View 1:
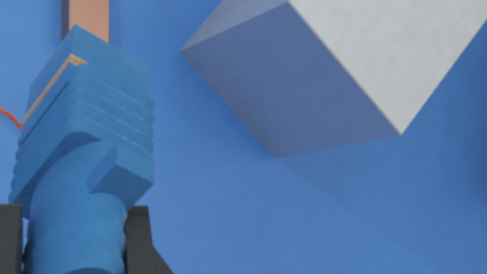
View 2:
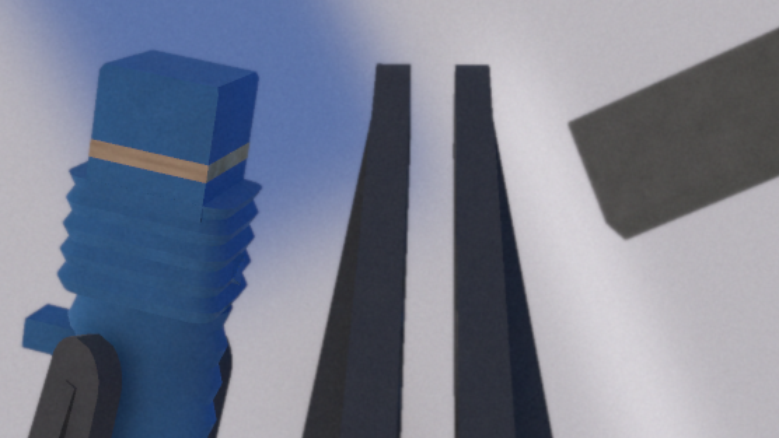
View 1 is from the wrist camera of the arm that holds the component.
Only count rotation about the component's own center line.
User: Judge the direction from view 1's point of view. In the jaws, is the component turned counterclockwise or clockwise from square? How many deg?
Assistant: 31 degrees clockwise
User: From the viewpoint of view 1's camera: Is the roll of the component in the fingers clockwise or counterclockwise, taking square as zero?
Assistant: Clockwise
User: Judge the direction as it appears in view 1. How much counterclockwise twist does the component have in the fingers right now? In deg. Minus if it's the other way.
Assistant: -31
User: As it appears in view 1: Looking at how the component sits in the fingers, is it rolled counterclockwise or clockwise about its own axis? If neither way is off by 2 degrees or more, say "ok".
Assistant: Clockwise
